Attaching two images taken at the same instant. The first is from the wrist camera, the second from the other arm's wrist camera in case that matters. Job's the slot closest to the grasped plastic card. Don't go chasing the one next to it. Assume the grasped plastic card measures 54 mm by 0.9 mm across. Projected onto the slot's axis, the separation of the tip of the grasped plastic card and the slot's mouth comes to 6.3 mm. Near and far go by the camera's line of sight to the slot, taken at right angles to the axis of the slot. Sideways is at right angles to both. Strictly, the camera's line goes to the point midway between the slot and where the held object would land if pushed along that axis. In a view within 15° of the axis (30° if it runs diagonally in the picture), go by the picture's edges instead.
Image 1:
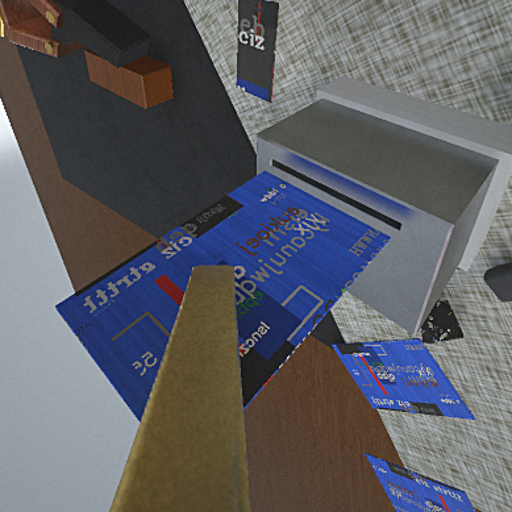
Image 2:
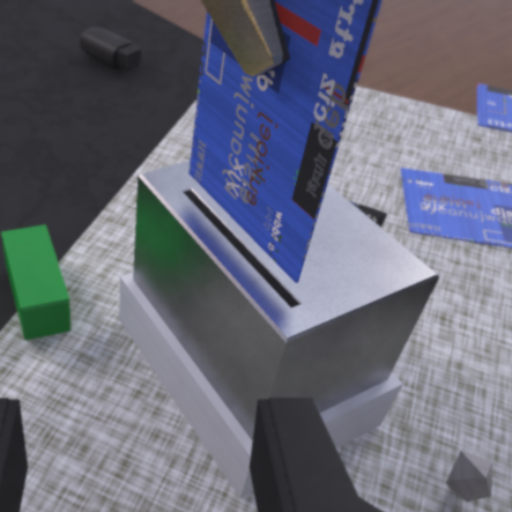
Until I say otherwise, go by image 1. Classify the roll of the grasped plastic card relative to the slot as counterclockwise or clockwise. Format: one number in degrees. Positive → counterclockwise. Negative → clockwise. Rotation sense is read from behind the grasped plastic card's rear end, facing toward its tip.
0

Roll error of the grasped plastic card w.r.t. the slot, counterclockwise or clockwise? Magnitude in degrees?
0 deg

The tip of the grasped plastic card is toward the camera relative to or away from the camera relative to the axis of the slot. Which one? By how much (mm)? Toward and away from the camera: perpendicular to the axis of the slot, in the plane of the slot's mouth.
0.3 mm toward

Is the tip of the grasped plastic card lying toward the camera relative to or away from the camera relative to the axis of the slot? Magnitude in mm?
0.3 mm toward

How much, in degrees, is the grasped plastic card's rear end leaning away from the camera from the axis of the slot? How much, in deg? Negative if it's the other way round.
0
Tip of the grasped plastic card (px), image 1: (321, 200)
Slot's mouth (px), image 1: (328, 191)
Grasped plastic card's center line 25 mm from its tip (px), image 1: (277, 237)
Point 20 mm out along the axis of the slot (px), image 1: (296, 217)
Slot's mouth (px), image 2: (236, 242)
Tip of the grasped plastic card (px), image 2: (238, 223)
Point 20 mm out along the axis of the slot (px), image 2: (247, 187)
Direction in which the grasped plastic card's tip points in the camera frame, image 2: [-0.04, 0.71, 0.70]
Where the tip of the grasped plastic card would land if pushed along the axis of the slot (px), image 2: (235, 240)
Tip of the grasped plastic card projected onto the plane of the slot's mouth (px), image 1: (330, 192)
